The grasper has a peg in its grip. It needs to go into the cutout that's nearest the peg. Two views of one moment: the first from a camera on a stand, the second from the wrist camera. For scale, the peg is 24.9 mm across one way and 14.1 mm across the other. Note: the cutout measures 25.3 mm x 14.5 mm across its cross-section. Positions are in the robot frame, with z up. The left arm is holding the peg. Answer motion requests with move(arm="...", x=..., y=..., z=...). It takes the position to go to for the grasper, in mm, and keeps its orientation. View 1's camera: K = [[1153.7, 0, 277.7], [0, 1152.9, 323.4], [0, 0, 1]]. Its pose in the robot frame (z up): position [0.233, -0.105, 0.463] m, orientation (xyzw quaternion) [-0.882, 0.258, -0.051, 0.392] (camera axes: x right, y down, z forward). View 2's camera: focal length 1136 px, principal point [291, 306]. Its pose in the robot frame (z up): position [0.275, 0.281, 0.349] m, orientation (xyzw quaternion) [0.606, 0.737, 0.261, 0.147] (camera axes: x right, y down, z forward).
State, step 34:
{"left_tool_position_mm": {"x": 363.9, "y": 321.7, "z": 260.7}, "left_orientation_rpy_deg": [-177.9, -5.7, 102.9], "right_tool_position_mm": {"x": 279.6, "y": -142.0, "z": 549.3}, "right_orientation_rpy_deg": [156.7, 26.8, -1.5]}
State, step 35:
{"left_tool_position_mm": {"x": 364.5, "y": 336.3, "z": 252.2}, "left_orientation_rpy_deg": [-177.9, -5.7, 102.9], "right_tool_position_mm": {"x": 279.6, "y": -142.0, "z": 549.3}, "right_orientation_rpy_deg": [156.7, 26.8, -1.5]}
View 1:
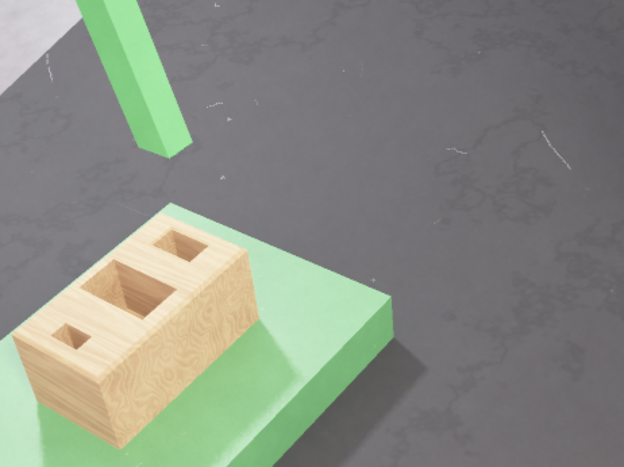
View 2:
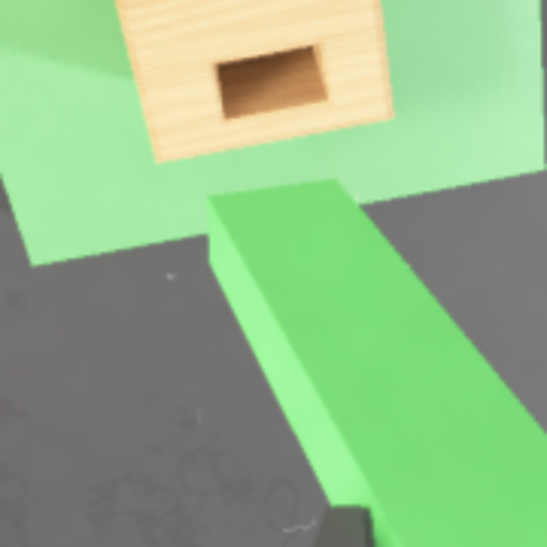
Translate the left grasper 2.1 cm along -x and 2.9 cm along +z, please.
move(arm="left", x=343.5, y=336.3, z=281.2)
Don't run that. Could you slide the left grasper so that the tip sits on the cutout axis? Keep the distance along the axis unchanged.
move(arm="left", x=362.5, y=341.2, z=252.2)
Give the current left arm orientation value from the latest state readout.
[-177.9, -5.7, 102.9]
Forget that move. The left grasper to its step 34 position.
move(arm="left", x=363.9, y=321.7, z=260.7)
